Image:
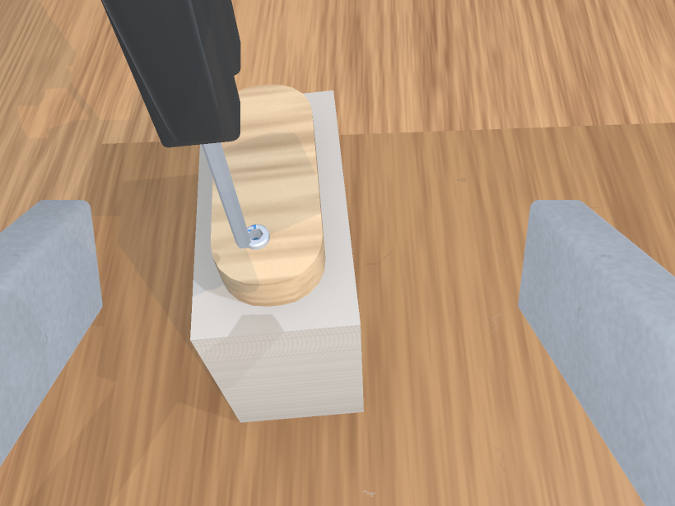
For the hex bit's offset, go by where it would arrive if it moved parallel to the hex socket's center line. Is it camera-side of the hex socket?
Yes.
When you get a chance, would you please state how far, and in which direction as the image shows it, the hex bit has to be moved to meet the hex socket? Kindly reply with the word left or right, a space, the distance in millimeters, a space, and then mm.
right 3.0 mm
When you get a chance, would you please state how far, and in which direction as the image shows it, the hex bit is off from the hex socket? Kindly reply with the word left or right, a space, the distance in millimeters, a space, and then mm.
left 3.0 mm
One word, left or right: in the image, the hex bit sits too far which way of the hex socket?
left
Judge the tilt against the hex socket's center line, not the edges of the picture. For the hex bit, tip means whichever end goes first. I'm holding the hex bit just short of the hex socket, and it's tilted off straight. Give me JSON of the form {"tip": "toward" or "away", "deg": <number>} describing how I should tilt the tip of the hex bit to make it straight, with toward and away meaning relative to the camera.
{"tip": "toward", "deg": 5}
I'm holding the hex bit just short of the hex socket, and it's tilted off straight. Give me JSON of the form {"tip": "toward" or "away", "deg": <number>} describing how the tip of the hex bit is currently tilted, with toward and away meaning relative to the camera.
{"tip": "away", "deg": 5}
